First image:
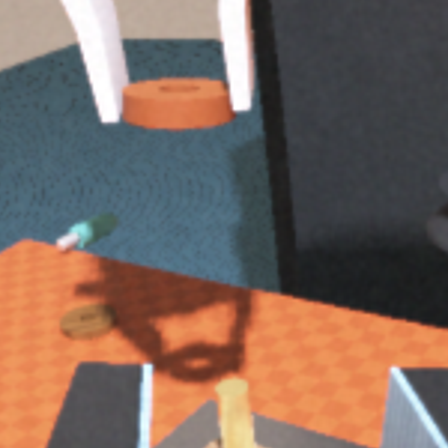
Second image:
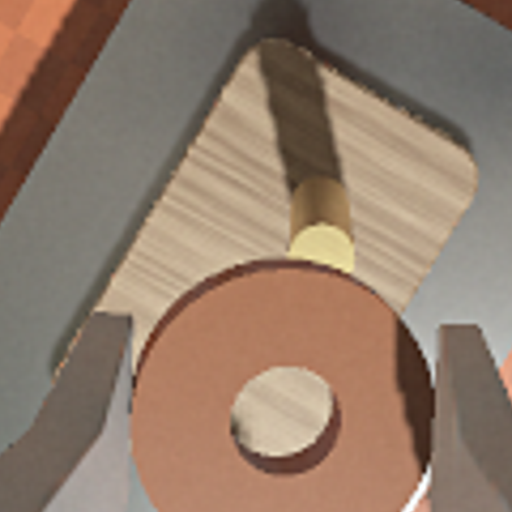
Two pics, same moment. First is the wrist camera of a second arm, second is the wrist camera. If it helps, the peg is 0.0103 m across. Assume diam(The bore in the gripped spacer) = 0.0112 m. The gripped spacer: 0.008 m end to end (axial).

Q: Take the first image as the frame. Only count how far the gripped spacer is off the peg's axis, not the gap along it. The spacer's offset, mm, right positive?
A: -5 mm

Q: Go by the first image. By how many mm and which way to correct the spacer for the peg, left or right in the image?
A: 5 mm right

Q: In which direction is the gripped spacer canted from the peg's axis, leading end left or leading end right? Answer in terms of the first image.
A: Left

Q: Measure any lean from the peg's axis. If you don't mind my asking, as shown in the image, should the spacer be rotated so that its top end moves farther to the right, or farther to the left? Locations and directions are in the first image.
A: Its top end should move 7° farther to the left.

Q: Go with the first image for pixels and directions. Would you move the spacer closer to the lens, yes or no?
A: Yes

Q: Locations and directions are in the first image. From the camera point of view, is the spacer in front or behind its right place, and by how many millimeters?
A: Behind, 5 mm

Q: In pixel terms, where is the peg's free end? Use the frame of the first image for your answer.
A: (231, 387)

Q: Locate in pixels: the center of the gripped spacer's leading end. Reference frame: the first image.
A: (179, 116)

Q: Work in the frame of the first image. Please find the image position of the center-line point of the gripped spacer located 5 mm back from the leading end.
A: (179, 98)

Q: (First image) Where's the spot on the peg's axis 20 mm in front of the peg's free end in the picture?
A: (225, 332)

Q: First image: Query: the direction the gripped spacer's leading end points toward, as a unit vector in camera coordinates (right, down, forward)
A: [0.03, 0.94, 0.33]

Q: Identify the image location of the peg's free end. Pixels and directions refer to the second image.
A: (321, 257)

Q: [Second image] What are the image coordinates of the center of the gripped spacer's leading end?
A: (278, 403)

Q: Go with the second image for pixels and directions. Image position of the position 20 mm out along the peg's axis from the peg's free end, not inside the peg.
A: (323, 289)

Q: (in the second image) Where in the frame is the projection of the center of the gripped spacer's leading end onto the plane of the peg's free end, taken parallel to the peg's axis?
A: (287, 229)

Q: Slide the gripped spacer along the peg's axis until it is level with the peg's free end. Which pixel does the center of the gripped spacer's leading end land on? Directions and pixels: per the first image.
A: (216, 380)

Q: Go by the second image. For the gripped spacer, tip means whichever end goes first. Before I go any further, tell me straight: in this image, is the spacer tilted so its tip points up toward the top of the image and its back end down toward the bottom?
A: No

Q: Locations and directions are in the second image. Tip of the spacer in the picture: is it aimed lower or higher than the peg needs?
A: lower

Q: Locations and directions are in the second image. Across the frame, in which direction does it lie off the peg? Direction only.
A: left
